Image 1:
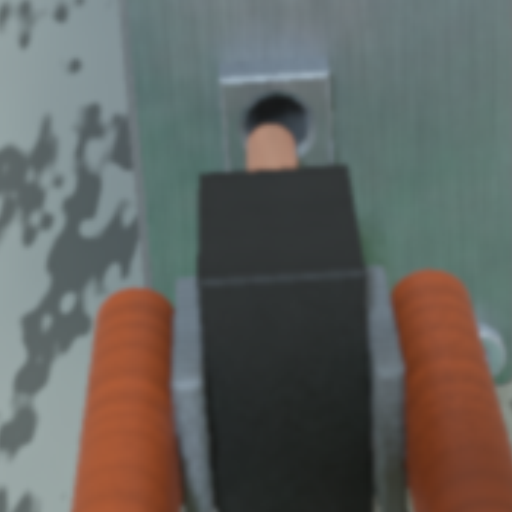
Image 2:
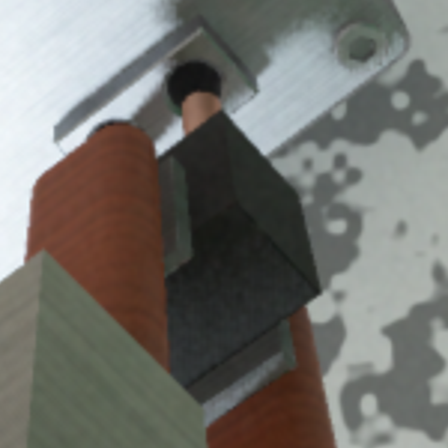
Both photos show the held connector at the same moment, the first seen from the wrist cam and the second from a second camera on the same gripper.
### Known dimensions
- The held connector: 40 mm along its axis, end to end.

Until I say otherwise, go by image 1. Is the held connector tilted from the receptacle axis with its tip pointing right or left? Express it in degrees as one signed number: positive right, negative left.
0
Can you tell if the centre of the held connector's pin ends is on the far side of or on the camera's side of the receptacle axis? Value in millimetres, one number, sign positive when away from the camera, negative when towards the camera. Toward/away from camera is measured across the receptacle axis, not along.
0
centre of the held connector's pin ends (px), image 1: (274, 201)
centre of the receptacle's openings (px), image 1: (280, 180)
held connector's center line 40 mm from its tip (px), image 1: (289, 416)
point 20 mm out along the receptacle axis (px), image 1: (288, 270)
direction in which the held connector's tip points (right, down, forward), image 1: [-0.01, -0.35, 0.94]
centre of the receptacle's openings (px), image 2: (155, 119)
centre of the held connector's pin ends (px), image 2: (161, 140)
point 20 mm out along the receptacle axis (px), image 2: (160, 196)
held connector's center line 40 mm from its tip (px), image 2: (173, 324)
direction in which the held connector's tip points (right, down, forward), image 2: [-0.01, -0.35, 0.94]
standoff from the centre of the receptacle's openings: 5 mm
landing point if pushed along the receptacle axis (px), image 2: (160, 123)
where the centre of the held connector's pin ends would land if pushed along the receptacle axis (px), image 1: (272, 181)
